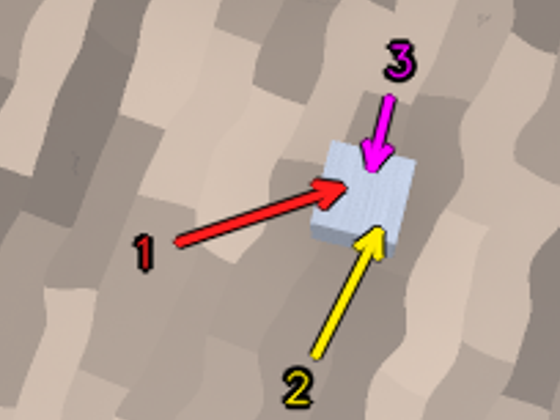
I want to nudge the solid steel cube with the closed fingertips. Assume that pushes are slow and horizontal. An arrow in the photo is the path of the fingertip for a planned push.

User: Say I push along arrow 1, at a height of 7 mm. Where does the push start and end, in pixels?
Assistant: From [179, 242] to [340, 187]

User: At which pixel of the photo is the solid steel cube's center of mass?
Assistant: [362, 200]

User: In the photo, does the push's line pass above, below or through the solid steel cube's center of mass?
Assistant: Above it

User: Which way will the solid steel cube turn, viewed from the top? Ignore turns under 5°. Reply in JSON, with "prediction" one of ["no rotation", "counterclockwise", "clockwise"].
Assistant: {"prediction": "clockwise"}
